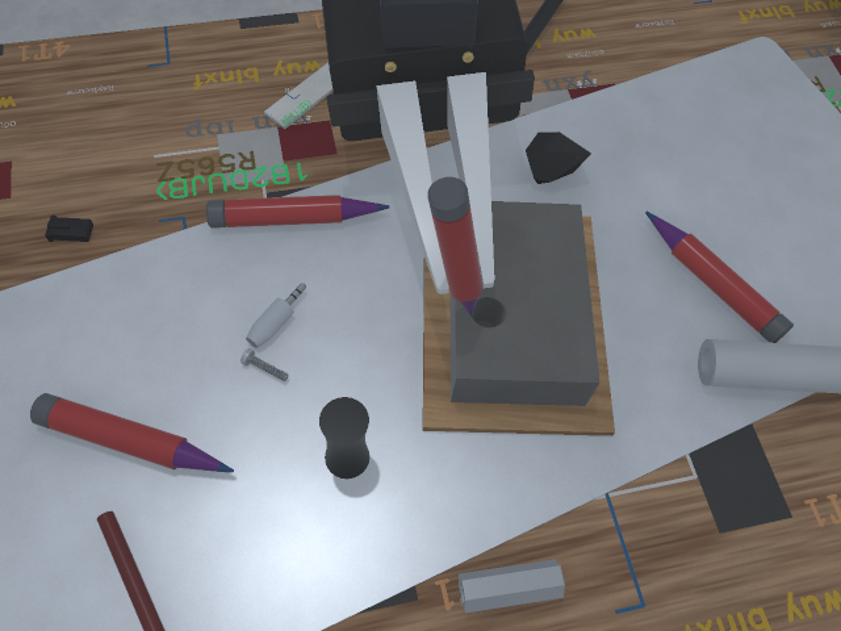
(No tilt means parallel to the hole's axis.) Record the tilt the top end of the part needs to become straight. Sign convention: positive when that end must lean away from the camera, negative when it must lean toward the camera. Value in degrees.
3°
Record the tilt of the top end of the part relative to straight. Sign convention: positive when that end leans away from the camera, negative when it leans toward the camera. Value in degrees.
-3°
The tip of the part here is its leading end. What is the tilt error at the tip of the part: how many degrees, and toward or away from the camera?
3° away from the camera
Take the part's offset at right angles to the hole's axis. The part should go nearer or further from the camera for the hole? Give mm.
Further, 3.7 mm.
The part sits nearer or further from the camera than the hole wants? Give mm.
Nearer, 3.7 mm.
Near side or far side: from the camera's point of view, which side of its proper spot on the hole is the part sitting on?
Near side
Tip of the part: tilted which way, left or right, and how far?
11° to the right
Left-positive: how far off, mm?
6.8 mm
